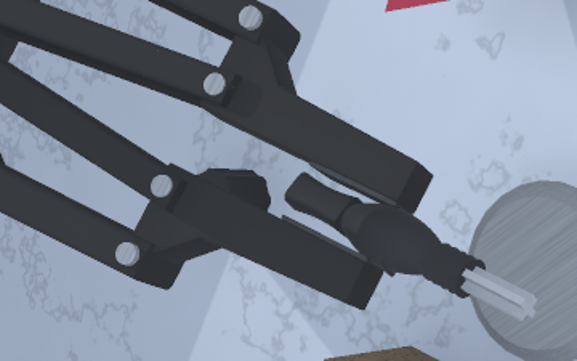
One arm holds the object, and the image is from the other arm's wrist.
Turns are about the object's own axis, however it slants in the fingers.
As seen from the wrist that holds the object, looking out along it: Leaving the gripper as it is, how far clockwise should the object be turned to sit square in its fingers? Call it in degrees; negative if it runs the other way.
+12

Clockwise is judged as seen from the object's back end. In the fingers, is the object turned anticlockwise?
Yes
